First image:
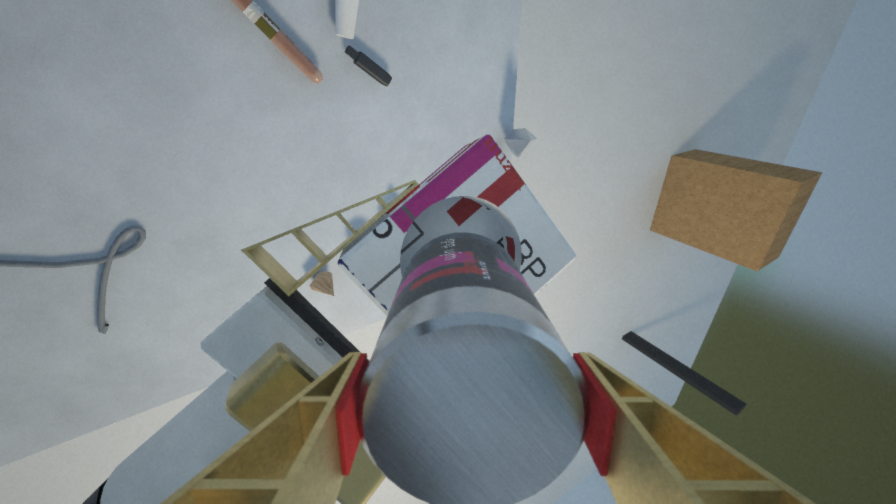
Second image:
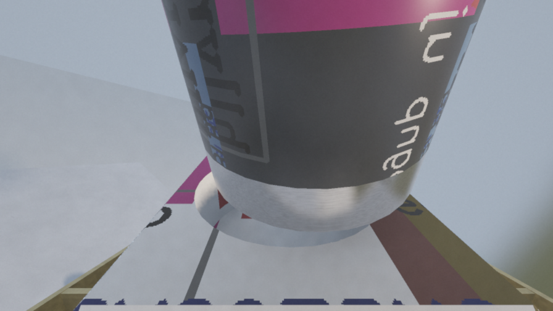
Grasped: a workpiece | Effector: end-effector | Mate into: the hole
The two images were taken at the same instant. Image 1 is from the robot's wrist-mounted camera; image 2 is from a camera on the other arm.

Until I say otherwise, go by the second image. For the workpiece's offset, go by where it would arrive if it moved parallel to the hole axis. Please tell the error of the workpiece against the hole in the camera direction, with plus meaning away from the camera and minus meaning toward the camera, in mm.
-10.2 mm
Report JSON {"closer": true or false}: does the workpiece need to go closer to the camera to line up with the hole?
{"closer": false}
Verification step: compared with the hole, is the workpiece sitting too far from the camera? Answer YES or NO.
NO
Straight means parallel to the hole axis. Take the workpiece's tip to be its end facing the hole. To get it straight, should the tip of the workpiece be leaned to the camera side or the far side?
Lean it 14° to the camera side.
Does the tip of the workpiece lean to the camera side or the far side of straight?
It leans to the far side, by 14°.
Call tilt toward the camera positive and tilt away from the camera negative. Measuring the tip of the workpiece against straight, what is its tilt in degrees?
-14°
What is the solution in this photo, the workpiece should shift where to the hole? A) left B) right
A
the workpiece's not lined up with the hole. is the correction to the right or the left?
to the left
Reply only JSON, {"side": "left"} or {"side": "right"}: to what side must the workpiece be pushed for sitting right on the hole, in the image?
{"side": "left"}
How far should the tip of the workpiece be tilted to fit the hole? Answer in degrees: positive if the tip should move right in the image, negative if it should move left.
-2°
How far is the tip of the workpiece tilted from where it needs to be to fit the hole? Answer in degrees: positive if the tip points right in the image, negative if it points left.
+2°
